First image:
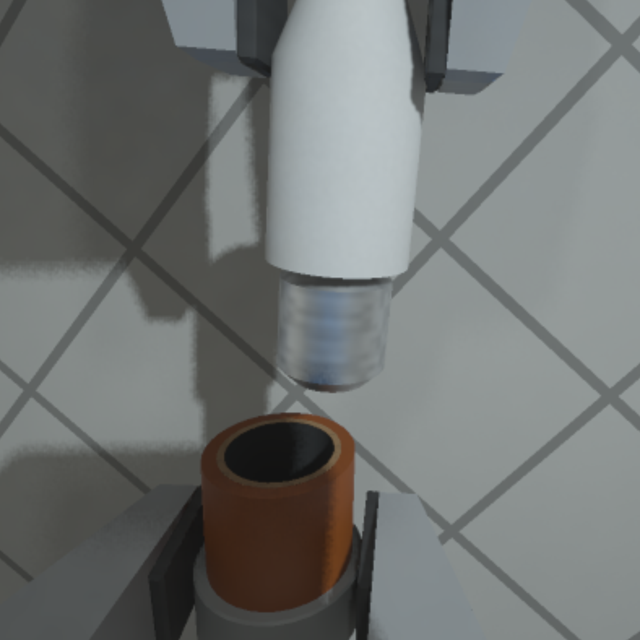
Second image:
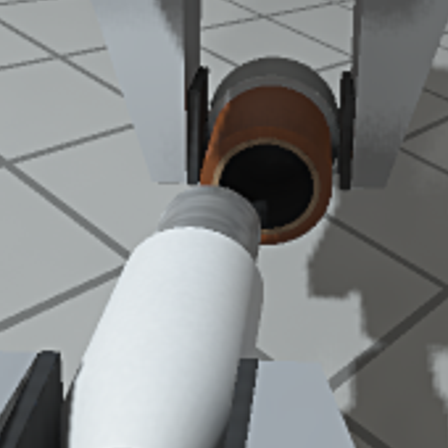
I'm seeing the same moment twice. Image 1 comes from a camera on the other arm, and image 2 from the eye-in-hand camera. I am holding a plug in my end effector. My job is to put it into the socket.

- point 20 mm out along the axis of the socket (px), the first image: (279, 295)
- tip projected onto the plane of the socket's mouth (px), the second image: (222, 182)
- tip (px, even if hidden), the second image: (213, 222)
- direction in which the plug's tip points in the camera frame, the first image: [-0.10, 0.97, 0.24]
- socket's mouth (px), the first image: (280, 449)
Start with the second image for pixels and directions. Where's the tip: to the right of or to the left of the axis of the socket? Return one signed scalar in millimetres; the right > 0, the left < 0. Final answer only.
-6.1
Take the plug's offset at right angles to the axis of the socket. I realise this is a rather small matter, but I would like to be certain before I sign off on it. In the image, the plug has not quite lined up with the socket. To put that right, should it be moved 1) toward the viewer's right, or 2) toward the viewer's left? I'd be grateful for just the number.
1
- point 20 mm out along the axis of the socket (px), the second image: (256, 271)
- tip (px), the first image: (330, 375)
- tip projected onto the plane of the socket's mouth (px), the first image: (329, 454)
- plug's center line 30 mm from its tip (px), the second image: (160, 396)
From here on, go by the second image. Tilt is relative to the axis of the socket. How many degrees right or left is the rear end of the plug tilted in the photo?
3° left.
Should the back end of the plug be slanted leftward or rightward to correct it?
It should be slanted rightward.
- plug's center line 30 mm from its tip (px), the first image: (348, 111)
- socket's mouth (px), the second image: (266, 187)
